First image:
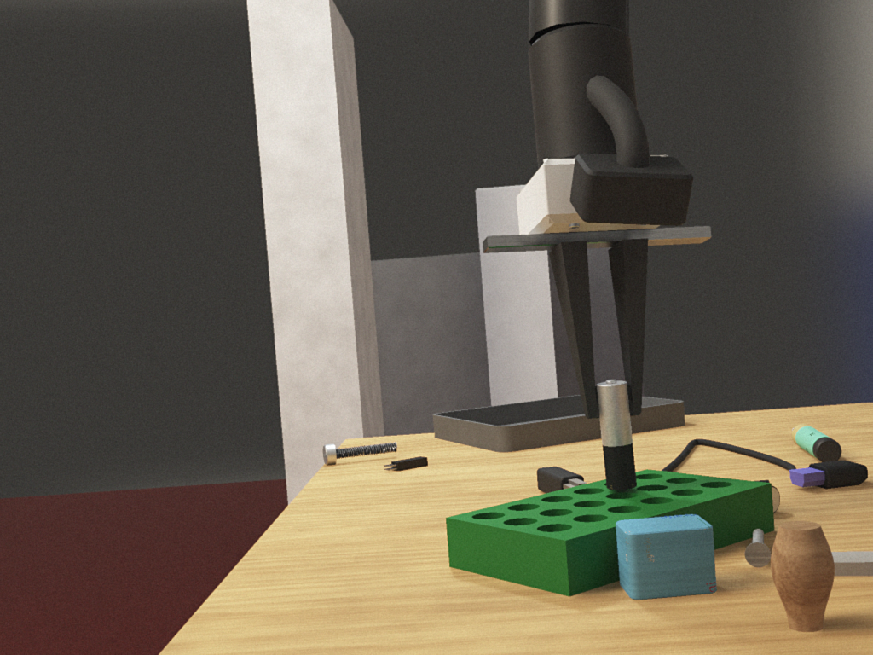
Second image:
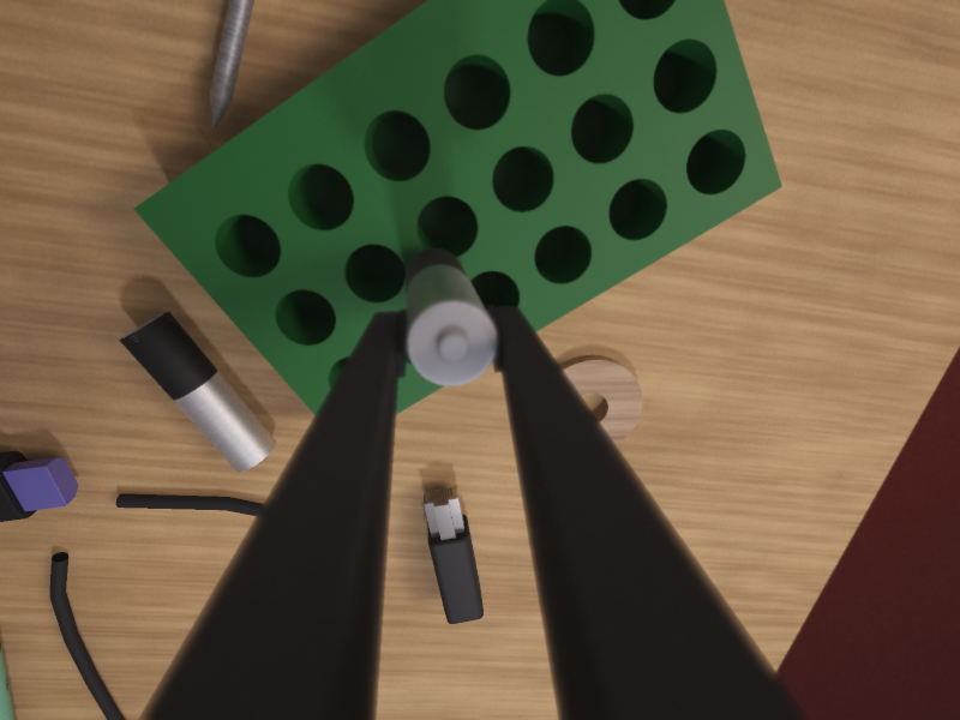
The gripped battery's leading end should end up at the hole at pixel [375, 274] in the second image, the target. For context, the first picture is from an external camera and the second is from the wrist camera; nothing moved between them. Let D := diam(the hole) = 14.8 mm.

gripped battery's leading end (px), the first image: (621, 487)
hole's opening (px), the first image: (652, 487)
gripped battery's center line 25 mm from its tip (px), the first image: (616, 435)
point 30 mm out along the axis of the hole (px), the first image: (647, 425)
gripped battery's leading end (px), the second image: (434, 276)
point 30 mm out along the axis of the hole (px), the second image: (361, 312)
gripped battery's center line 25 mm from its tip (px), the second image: (441, 303)
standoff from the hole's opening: 2 mm
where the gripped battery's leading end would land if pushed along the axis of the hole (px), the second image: (434, 275)
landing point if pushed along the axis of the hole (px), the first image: (622, 490)

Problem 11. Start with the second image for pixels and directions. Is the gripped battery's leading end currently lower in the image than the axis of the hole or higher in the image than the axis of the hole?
lower

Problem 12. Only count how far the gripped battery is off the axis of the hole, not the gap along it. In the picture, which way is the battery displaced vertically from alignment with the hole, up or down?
Down

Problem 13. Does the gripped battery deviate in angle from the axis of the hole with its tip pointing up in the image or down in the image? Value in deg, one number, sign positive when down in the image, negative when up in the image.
2

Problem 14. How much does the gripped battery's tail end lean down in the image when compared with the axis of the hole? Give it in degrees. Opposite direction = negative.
-2

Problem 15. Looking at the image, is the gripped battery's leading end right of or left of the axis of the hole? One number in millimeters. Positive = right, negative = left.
15

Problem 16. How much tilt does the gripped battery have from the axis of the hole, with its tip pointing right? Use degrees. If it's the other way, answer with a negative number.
-2

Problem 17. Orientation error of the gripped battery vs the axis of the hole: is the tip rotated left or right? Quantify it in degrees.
2 degrees left

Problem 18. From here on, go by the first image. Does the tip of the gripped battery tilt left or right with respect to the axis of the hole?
right
